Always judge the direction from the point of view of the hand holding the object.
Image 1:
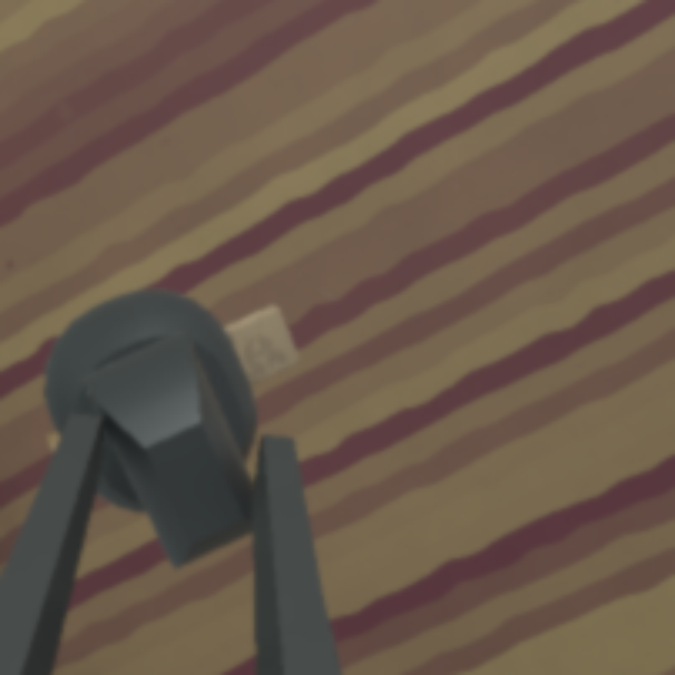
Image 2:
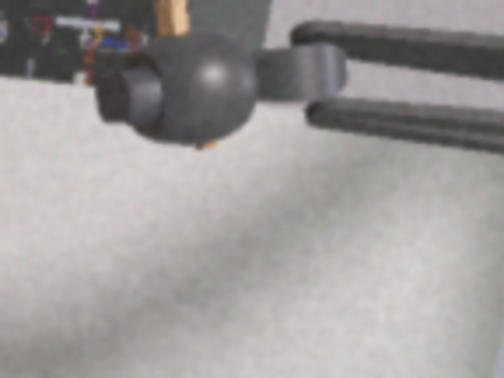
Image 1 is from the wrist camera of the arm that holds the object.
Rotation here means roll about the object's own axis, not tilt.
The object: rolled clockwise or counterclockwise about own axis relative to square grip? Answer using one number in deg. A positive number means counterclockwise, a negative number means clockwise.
30
